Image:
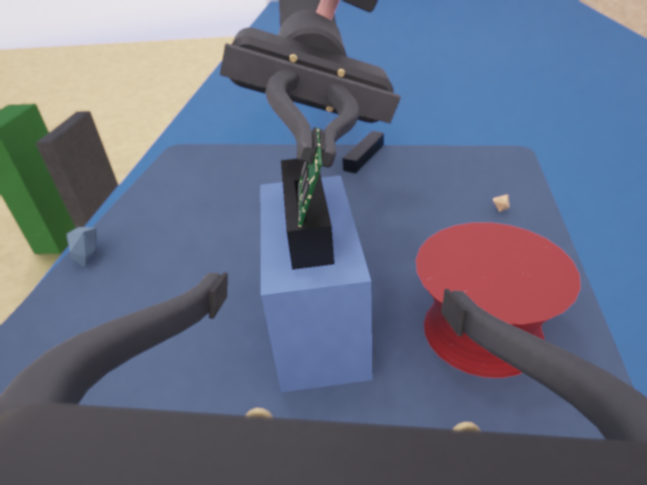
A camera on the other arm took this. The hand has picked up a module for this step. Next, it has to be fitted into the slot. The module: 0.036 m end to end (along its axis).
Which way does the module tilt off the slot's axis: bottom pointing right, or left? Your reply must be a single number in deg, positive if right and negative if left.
-21

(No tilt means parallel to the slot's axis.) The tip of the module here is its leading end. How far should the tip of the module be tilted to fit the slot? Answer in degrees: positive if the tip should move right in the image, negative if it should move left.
+21°

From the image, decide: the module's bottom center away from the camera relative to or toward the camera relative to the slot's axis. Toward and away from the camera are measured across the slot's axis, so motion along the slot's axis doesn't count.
Toward

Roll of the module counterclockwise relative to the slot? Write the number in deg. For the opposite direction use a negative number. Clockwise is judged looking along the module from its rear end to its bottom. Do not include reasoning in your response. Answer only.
-4

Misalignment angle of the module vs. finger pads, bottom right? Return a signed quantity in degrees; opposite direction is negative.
0

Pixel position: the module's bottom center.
(299, 204)

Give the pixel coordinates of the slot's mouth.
(300, 199)

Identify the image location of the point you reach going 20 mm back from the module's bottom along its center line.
(310, 172)

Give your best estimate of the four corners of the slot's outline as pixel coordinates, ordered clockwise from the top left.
(294, 180), (300, 179), (306, 222), (299, 223)

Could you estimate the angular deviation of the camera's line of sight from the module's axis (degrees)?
60

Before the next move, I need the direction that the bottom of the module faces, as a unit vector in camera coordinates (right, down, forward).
[-0.29, 0.78, 0.56]

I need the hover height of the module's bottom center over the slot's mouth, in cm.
0.46

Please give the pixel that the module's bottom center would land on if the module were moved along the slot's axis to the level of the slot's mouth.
(300, 211)
